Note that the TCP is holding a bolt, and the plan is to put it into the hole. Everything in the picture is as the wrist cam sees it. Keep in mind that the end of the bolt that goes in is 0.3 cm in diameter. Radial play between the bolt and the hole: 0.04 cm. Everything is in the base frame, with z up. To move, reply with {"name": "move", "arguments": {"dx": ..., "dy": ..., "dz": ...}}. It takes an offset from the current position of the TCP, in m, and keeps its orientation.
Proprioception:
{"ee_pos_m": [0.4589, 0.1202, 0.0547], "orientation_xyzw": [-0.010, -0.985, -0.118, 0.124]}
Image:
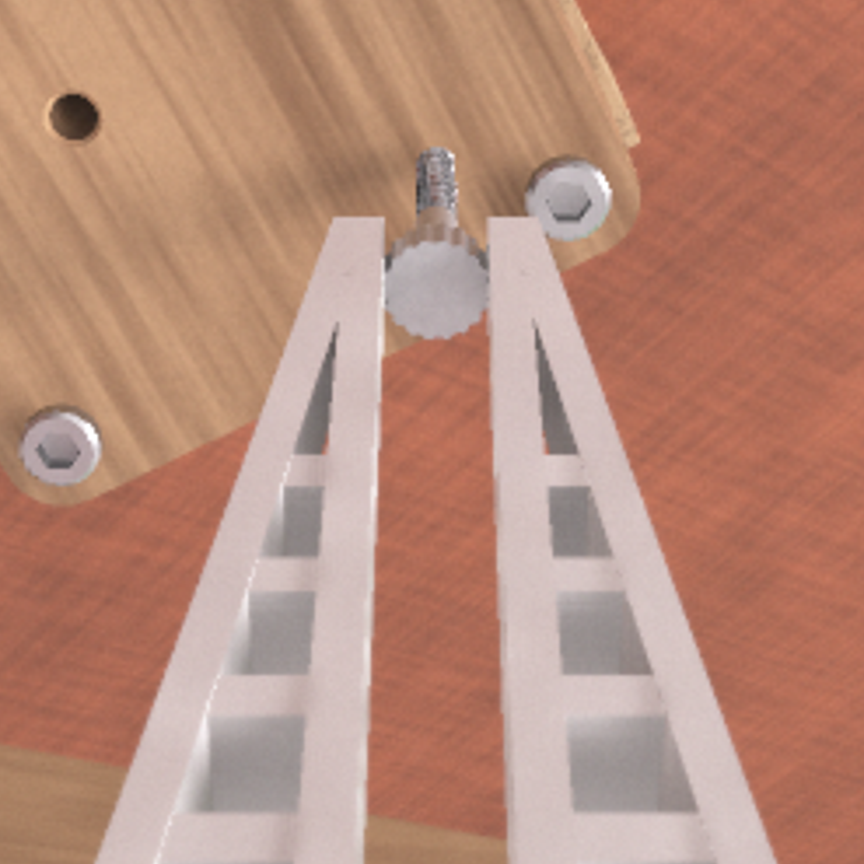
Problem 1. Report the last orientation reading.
[-0.010, -0.985, -0.118, 0.124]

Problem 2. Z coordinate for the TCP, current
0.0547

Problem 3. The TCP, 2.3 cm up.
{"name": "move", "arguments": {"dx": 0.0000, "dy": 0.0000, "dz": 0.0230}}
